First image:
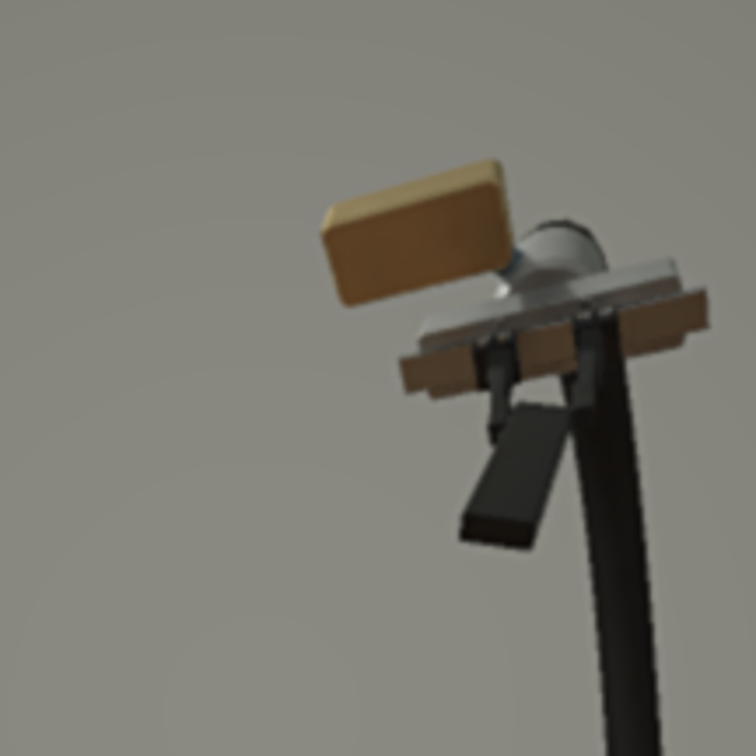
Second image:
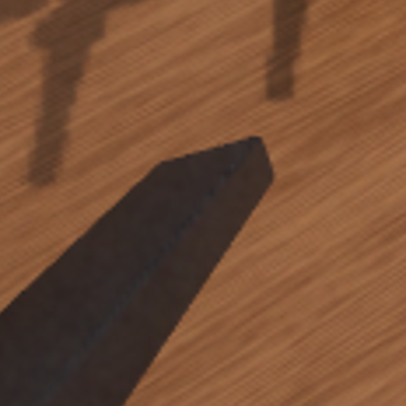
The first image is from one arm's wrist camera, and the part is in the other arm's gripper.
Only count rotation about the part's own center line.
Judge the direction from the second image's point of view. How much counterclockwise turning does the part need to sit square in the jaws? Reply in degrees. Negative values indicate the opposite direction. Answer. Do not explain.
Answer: -17
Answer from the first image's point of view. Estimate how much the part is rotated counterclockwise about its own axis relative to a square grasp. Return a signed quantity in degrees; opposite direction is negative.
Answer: -17
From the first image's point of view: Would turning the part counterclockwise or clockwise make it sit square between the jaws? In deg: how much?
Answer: Counterclockwise, 17 deg
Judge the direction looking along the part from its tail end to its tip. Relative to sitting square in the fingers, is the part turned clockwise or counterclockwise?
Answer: Counterclockwise
